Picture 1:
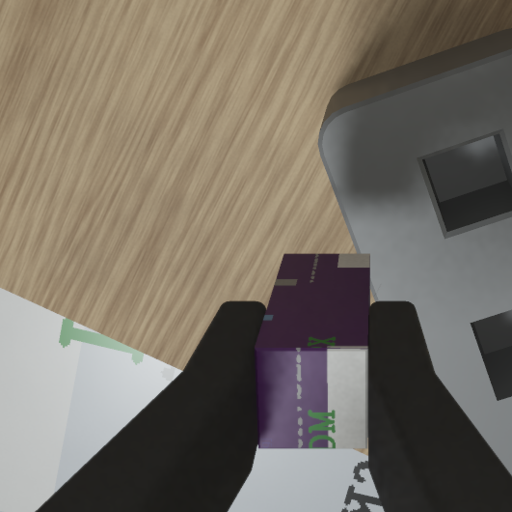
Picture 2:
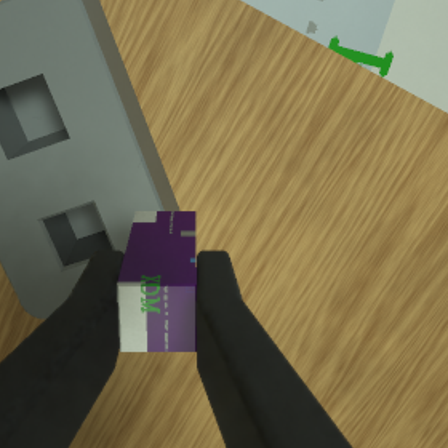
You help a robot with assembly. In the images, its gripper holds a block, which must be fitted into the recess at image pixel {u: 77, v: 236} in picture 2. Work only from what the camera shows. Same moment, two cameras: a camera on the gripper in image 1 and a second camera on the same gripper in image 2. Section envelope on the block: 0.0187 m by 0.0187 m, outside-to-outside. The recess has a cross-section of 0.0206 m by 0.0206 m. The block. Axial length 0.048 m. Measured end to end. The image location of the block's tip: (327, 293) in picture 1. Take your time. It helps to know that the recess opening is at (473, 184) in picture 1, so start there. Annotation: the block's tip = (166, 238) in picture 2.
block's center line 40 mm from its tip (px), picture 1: (315, 378)
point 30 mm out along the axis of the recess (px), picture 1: (488, 220)
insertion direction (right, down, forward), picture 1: [0.00, -0.28, 0.96]
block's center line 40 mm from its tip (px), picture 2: (159, 303)
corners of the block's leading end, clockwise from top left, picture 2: (135, 210), (195, 210), (196, 265), (137, 265)
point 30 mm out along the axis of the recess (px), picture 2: (60, 272)
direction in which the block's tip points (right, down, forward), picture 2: [-0.01, -0.31, 0.95]
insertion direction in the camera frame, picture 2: [0.00, -0.30, 0.96]
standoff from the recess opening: 36.4 mm
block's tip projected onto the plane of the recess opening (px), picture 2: (170, 199)
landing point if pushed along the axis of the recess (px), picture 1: (334, 239)

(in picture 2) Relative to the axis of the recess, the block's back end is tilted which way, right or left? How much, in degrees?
0°

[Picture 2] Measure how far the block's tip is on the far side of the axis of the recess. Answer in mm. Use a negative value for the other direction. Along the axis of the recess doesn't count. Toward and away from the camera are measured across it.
-25.2

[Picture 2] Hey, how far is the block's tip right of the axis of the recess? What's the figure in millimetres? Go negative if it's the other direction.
29.2

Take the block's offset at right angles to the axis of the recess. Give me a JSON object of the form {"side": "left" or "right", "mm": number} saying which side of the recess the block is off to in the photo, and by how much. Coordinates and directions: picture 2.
{"side": "right", "mm": 29.2}

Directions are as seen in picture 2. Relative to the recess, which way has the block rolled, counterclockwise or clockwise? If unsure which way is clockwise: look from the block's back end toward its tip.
clockwise

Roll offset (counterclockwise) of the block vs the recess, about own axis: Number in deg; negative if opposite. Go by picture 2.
-19
